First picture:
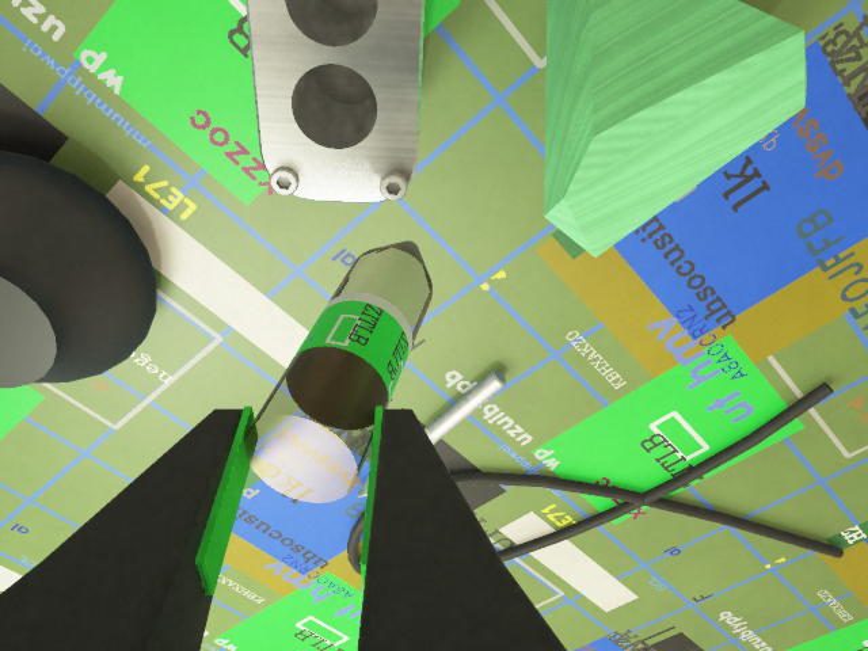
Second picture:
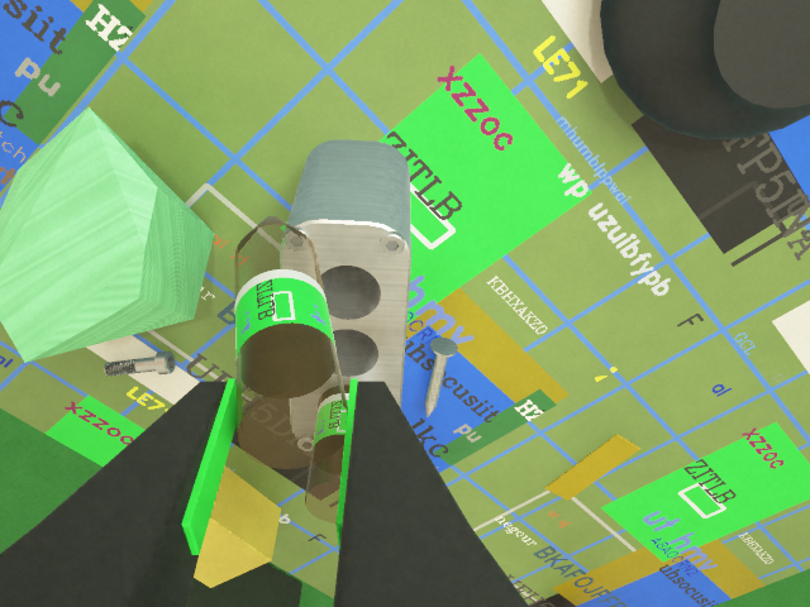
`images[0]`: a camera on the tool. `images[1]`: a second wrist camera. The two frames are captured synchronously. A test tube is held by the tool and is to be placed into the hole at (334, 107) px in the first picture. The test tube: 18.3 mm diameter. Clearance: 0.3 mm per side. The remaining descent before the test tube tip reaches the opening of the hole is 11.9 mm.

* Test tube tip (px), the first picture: [409, 249]
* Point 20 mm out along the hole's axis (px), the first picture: [322, 141]
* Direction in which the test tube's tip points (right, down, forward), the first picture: [0.21, -0.55, 0.80]
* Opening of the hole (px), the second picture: [347, 293]
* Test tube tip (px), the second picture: [272, 224]
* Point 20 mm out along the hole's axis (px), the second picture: [342, 337]
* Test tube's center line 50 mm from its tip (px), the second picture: [286, 356]
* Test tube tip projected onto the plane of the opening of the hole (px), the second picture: [279, 202]
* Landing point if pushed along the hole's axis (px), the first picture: [410, 225]
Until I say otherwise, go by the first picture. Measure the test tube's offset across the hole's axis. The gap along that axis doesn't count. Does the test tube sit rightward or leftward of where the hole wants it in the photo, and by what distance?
Rightward, 21.8 mm
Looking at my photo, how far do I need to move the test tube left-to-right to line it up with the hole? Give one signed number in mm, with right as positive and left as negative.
-21.8 mm
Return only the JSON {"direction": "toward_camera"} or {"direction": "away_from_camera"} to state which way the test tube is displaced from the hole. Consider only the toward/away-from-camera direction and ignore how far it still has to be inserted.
{"direction": "away_from_camera"}
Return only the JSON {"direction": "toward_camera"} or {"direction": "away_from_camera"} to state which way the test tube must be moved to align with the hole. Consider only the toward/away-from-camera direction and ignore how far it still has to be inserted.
{"direction": "toward_camera"}
